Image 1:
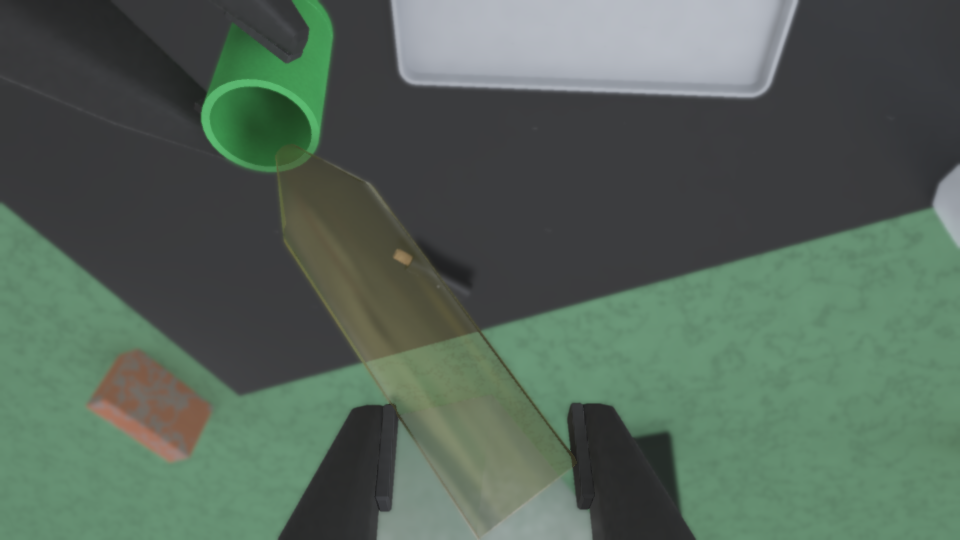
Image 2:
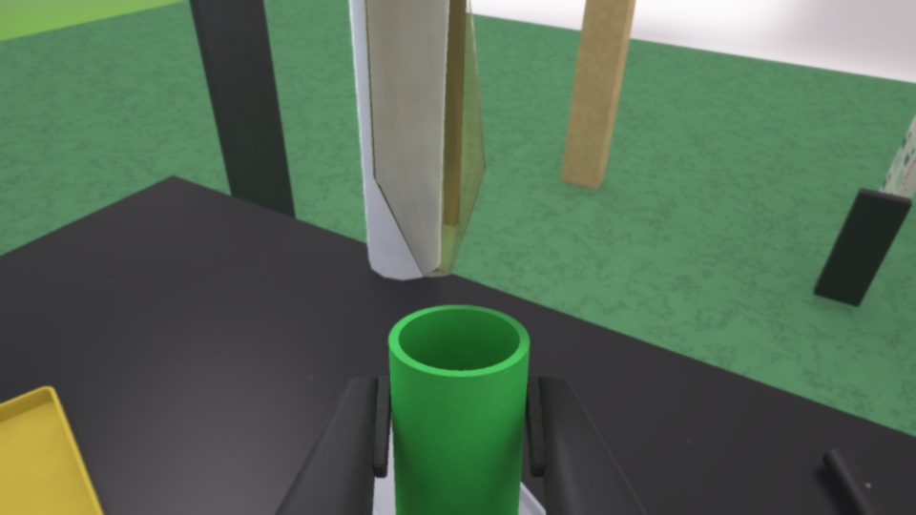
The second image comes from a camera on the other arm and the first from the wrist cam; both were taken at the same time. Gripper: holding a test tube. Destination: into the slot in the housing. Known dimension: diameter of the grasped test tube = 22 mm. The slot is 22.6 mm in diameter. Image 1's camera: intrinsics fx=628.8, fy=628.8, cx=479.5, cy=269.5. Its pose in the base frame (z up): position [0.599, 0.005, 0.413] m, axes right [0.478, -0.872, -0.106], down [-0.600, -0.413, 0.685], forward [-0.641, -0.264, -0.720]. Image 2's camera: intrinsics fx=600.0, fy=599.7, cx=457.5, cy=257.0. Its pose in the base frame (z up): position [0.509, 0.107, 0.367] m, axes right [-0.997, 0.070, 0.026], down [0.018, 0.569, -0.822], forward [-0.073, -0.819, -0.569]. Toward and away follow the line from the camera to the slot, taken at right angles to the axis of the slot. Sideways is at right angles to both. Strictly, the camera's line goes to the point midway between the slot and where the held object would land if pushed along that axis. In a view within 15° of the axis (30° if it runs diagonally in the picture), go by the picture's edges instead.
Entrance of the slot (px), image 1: (261, 128)
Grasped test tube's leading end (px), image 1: (287, 153)
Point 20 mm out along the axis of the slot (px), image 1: (247, 186)
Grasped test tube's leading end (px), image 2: (437, 274)
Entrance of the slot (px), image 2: (459, 336)
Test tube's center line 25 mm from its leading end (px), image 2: (428, 149)
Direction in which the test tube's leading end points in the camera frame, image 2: [0.08, 0.98, -0.20]
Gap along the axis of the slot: 10.2 mm
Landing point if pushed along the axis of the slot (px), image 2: (437, 321)
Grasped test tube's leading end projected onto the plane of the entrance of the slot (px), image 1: (292, 125)

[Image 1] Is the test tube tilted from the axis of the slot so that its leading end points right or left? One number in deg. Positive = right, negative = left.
-34

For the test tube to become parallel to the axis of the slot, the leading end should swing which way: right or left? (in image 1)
Right

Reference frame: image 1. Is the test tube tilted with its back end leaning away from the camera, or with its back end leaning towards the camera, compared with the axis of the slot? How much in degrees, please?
1° away

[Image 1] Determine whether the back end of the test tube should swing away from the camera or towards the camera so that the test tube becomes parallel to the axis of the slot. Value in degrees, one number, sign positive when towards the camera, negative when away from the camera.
1

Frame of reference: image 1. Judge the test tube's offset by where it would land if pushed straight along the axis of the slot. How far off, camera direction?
3.2 mm too close to the camera.
